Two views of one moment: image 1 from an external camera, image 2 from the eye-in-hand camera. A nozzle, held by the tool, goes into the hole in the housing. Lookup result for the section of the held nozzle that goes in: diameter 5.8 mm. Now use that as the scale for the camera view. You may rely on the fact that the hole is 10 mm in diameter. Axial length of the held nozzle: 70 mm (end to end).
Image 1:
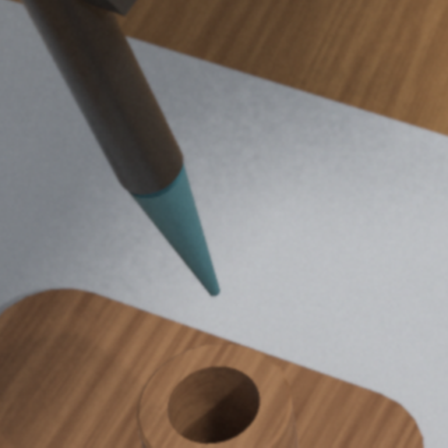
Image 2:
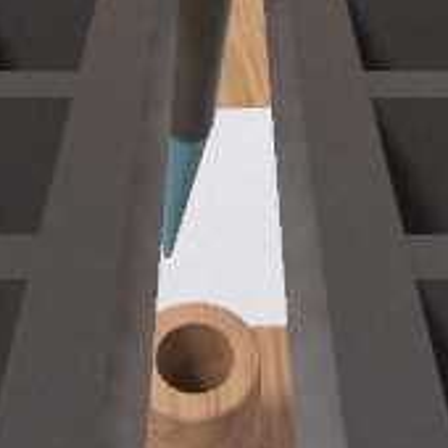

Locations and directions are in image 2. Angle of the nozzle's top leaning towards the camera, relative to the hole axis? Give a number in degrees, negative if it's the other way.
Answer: -7

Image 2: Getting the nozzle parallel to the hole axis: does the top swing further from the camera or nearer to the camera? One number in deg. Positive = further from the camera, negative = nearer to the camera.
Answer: -7

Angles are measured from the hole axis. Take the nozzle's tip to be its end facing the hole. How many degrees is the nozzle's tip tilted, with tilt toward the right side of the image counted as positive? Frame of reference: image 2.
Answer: -7°

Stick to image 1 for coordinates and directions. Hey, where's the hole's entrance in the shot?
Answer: (213, 404)

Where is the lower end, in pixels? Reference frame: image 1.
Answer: (214, 291)

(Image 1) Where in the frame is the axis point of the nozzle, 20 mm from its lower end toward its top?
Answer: (154, 174)

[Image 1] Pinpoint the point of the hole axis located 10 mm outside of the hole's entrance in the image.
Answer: (202, 350)

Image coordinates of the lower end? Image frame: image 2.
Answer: (166, 254)

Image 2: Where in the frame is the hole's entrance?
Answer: (194, 357)

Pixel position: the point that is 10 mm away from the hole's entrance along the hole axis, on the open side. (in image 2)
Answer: (193, 312)

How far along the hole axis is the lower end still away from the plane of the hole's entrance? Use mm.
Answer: 21.7 mm

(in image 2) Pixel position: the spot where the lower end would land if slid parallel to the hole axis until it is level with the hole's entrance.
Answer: (170, 357)

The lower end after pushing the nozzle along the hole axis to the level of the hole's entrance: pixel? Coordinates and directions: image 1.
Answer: (237, 414)
